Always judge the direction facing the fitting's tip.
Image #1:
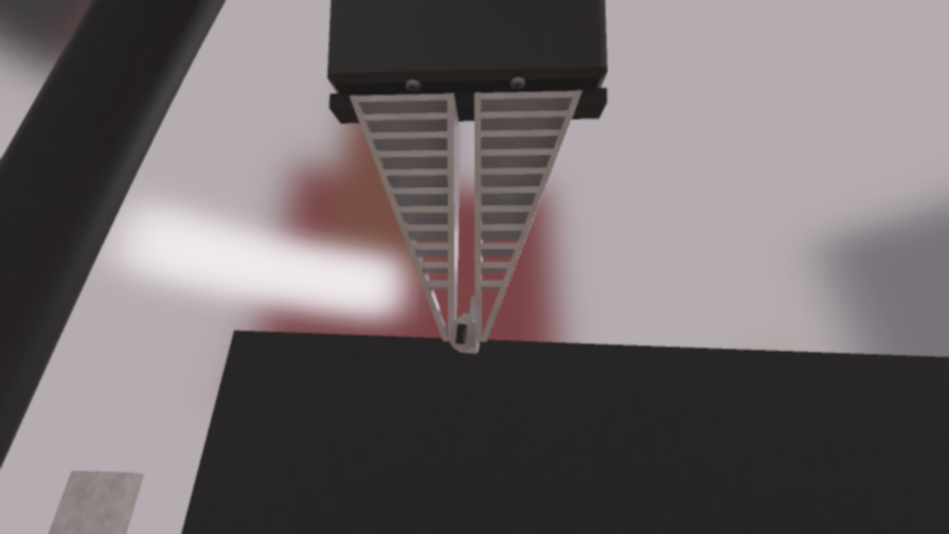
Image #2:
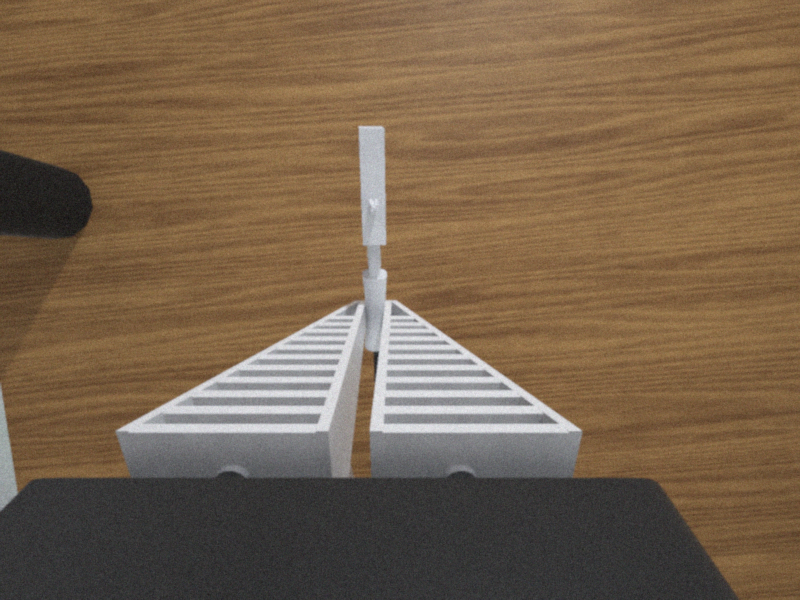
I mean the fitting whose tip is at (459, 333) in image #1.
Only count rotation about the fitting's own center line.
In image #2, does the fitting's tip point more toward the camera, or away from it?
Away
